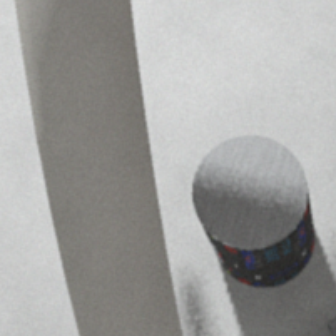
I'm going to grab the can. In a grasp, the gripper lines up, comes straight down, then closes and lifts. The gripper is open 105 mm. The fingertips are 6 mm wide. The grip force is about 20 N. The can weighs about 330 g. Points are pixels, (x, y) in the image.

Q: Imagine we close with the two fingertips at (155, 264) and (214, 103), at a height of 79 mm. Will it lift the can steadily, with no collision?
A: No
